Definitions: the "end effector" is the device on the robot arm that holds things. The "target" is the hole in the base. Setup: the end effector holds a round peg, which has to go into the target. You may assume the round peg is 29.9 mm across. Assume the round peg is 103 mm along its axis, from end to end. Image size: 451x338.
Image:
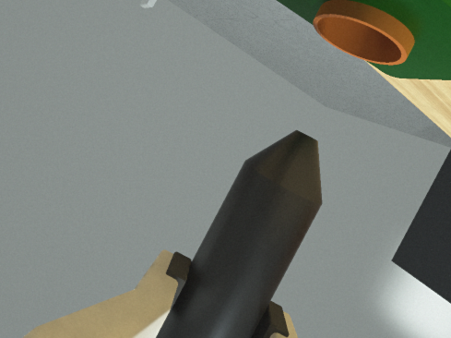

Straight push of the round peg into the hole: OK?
Yes. It's lined up and straight, so guide it straight in.
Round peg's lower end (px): x=306, y=135
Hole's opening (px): x=357, y=41
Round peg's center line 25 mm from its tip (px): x=273, y=198
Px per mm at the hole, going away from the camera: 1.0
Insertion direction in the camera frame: [0.47, -0.88, -0.01]
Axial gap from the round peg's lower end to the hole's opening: 37 mm
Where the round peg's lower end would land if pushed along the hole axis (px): x=357, y=41
